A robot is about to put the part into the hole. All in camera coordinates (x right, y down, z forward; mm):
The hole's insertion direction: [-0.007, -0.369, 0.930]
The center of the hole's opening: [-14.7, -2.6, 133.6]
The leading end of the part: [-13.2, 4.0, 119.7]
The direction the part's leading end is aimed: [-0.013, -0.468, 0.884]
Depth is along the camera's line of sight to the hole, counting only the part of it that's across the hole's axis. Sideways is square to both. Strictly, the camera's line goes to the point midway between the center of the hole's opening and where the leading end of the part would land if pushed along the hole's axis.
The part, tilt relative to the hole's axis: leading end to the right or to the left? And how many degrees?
left, 2.0°
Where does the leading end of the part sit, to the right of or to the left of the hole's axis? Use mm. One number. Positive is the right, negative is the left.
1.6
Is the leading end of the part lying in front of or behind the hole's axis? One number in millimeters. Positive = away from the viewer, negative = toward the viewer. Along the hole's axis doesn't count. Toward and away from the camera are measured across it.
0.6
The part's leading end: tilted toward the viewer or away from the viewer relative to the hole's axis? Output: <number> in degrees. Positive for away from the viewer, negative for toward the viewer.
-6.0
